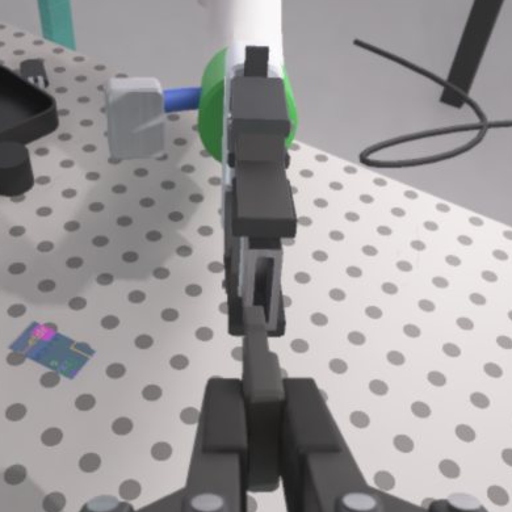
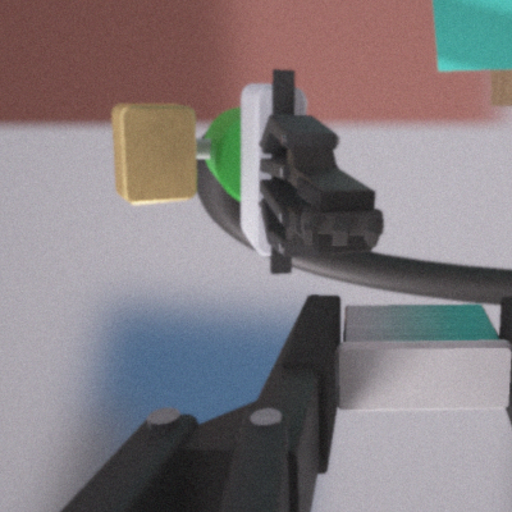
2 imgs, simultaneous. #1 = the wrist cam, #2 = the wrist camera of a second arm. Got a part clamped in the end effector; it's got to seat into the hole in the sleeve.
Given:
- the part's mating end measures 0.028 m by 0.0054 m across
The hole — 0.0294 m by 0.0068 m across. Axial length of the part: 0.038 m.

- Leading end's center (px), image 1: (252, 344)
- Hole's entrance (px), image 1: (262, 291)
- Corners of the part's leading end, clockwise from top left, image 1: (242, 306), (263, 305), (260, 379), (241, 380)
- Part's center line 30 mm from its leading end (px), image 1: (260, 421)
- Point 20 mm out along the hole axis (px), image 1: (265, 322)
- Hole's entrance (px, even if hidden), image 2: (413, 328)
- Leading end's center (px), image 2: (340, 238)
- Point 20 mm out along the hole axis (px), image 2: (407, 300)
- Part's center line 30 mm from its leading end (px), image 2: (342, 221)
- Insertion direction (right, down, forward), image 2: [0.04, 0.21, -0.98]
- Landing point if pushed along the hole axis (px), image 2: (333, 301)
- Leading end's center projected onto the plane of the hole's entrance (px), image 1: (245, 242)
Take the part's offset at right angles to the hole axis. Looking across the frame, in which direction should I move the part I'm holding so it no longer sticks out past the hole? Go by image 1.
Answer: To the right.
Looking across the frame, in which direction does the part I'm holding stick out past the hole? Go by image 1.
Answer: To the left.
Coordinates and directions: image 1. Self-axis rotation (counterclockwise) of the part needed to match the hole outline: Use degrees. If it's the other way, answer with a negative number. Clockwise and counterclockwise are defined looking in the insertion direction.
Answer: -2.4
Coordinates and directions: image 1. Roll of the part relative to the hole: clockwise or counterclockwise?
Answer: Counterclockwise
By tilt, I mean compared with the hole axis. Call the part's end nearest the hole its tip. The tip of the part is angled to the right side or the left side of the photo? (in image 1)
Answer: It is angled to the left side.
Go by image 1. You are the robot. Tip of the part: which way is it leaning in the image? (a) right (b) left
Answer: b
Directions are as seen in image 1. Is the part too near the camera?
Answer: Yes
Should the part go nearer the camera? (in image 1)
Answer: No
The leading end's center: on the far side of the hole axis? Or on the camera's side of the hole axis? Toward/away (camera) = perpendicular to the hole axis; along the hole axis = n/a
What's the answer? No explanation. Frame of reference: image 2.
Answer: Camera's side
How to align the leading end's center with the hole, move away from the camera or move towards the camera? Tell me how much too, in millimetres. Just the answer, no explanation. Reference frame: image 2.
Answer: Away, 9 mm
